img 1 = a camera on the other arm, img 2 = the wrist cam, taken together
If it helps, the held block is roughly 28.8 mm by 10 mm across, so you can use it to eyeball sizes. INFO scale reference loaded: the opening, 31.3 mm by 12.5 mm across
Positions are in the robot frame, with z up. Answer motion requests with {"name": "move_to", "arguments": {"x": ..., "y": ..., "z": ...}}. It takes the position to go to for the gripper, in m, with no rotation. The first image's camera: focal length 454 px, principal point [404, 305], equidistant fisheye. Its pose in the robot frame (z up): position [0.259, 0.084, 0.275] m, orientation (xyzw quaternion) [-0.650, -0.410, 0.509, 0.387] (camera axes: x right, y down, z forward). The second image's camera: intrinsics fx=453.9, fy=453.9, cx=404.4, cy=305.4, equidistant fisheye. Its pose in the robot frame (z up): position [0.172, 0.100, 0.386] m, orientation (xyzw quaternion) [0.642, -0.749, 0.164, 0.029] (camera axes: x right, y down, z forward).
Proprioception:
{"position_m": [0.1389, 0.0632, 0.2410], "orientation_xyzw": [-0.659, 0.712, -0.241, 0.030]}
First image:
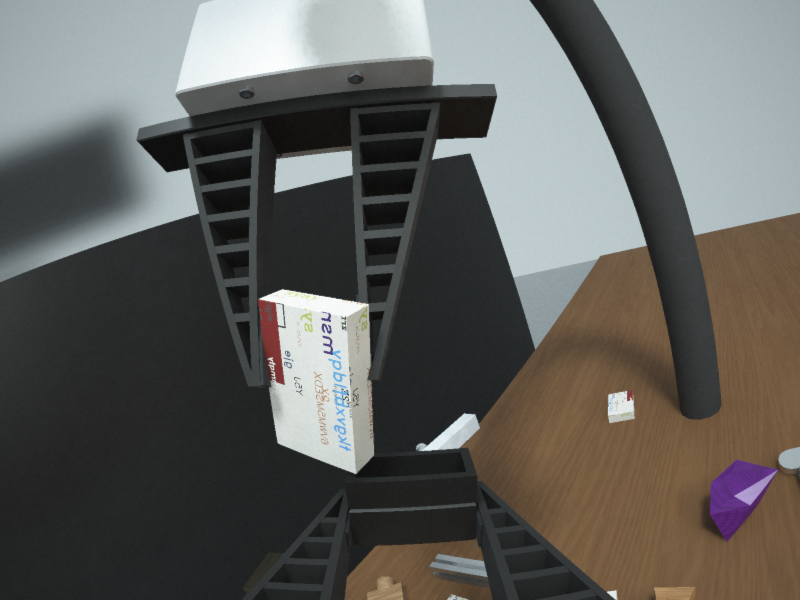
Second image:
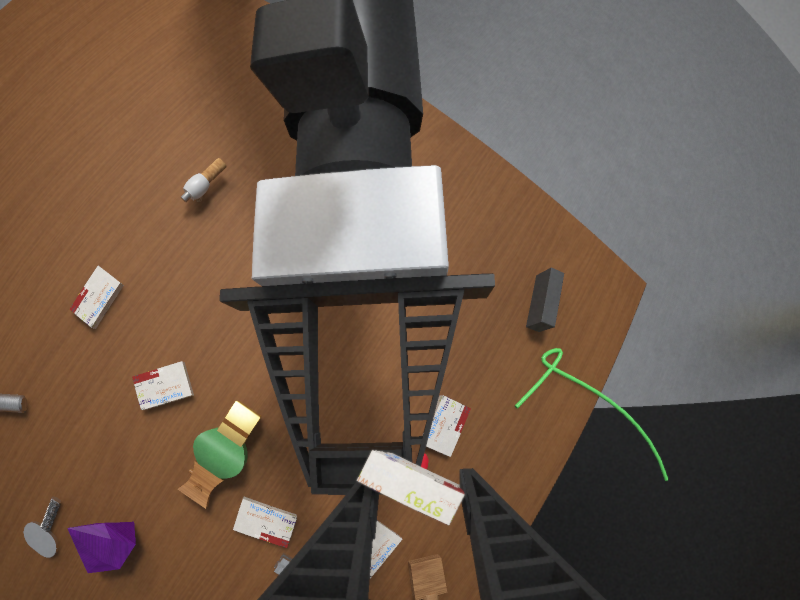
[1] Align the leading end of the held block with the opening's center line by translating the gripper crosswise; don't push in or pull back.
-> {"name": "move_to", "arguments": {"x": 0.1452, "y": 0.0869, "z": 0.2336}}
